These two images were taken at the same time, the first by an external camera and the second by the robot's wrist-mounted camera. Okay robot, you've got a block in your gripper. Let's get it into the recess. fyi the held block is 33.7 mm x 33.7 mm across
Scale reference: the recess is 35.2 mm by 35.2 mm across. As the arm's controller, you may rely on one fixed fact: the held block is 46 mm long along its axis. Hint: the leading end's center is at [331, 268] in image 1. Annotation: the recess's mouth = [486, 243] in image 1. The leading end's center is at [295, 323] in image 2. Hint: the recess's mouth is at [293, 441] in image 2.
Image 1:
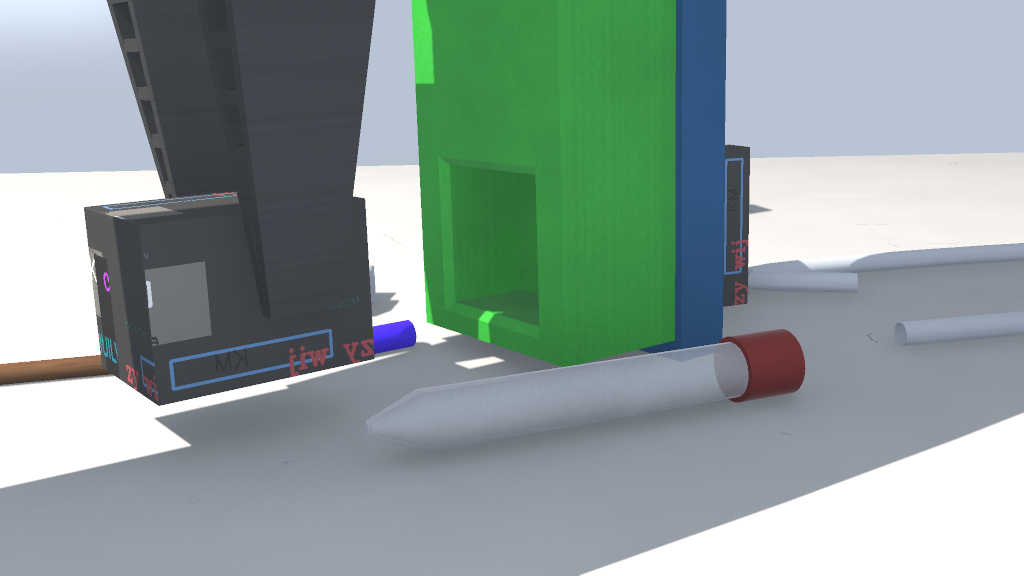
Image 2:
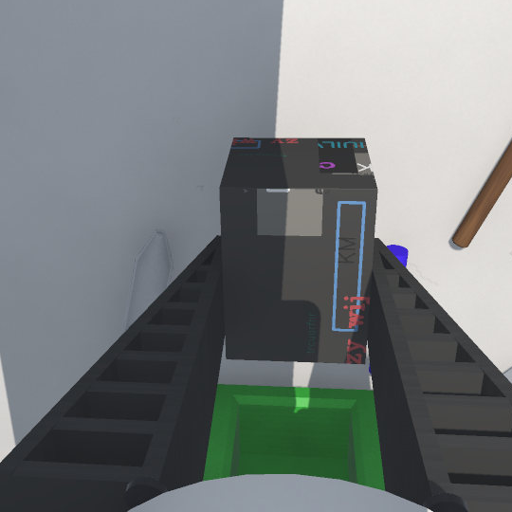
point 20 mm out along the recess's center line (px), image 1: [415, 255]
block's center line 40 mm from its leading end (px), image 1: [148, 297]
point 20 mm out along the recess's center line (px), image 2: [294, 387]
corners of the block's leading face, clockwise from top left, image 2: [237, 288], [355, 291], [365, 364], [225, 359]
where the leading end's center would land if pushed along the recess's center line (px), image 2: [293, 441]
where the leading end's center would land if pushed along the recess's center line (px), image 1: [486, 244]
